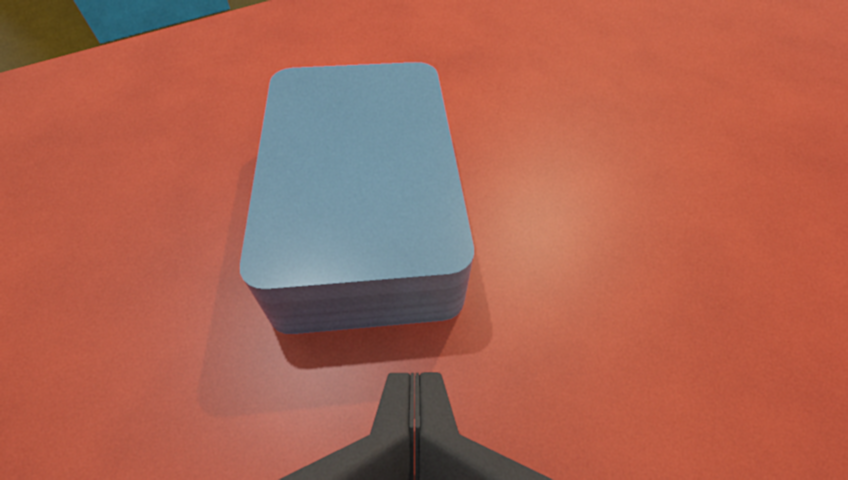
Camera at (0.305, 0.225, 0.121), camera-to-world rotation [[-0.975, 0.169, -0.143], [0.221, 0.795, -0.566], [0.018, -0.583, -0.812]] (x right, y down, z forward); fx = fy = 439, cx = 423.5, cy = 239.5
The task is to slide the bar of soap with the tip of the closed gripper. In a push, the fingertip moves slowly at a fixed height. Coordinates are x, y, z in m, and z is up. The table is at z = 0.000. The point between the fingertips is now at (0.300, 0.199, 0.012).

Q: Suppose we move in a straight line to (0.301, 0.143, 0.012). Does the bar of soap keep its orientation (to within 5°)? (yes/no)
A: yes

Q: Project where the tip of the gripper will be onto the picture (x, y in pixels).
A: (371, 235)
